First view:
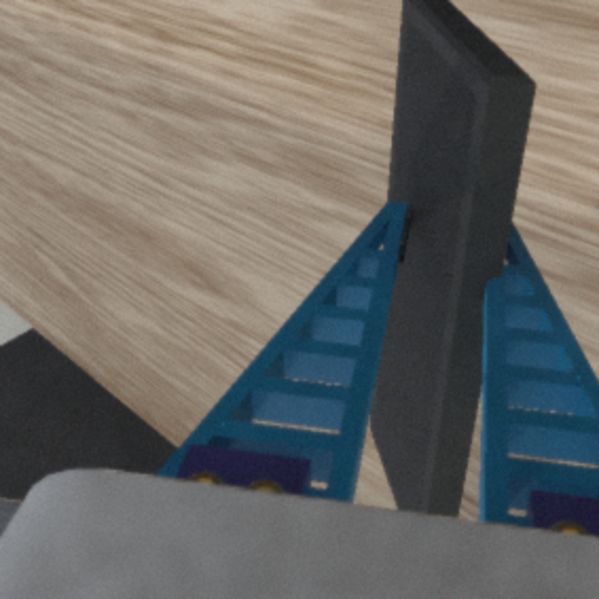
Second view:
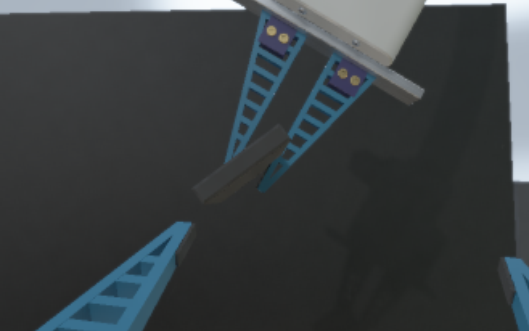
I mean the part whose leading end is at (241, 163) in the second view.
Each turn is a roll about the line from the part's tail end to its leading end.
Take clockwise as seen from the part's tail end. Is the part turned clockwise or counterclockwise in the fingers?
counterclockwise

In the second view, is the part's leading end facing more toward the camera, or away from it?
toward

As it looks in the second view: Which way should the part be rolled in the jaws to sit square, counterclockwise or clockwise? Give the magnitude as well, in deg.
24 deg counterclockwise

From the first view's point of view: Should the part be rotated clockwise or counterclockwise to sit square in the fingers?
clockwise

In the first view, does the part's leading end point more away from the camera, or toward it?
away

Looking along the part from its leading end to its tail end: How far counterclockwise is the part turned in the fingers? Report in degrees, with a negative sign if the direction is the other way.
-24
